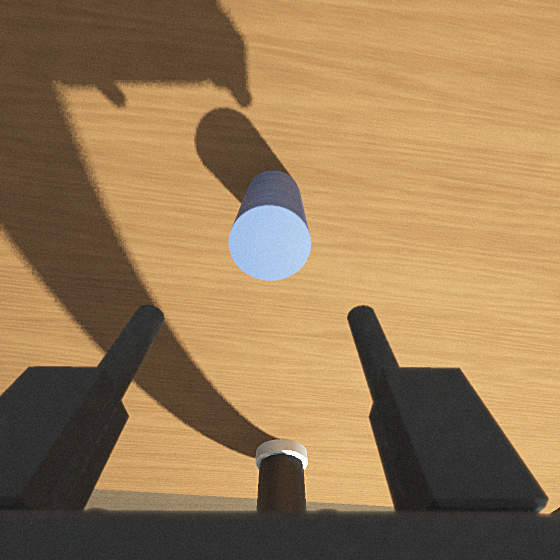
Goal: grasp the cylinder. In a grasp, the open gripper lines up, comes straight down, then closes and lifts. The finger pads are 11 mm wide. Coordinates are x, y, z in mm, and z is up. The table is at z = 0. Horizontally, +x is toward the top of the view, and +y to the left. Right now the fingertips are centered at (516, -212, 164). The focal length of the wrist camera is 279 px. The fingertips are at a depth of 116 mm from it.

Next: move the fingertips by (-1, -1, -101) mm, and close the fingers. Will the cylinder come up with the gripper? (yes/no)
yes

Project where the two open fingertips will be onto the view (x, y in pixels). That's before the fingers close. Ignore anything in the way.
(216, 226) and (320, 226)

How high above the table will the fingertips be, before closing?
63 mm
